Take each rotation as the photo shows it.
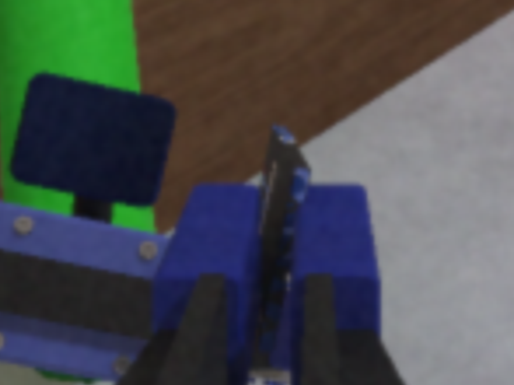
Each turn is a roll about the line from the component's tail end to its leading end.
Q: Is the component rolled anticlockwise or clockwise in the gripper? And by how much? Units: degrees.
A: Clockwise, 12.1°
